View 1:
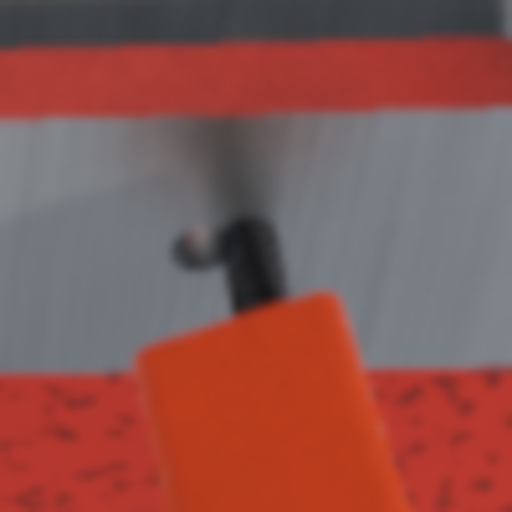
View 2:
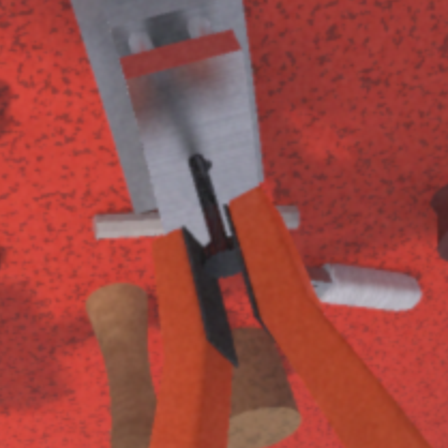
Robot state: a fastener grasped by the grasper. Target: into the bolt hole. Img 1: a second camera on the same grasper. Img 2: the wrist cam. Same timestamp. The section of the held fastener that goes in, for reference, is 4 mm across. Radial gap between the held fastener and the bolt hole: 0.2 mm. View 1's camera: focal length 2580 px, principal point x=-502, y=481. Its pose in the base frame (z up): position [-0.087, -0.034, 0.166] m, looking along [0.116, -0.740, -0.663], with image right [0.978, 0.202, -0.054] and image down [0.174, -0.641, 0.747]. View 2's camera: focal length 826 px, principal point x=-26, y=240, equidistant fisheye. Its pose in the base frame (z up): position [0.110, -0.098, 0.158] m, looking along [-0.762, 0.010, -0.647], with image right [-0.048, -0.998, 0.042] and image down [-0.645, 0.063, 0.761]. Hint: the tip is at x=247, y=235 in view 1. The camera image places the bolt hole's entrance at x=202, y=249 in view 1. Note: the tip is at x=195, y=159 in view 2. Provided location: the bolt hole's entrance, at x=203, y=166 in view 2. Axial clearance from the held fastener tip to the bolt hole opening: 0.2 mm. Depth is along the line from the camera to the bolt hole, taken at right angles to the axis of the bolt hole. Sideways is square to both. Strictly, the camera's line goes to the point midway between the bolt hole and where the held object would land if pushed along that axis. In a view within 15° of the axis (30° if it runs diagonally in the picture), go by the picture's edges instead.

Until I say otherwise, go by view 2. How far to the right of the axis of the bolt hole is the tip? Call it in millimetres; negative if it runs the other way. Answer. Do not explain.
-1.2

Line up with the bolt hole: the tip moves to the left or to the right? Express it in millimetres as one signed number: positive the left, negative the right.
-1.2

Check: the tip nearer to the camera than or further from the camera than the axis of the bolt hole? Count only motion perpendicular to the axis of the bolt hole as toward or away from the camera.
nearer

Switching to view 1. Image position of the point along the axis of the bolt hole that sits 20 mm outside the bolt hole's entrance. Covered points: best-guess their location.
x=240, y=460

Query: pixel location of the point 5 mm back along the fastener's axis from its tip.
x=256, y=285

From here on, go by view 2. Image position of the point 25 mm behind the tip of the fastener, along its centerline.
x=221, y=246

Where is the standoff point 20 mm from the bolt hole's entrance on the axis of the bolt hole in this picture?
x=224, y=232

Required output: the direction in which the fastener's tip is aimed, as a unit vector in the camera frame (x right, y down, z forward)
[-0.04, -0.77, 0.64]

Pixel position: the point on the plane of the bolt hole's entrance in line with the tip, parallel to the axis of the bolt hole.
x=195, y=158

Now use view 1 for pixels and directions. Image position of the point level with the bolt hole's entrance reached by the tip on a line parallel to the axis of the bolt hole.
x=247, y=234
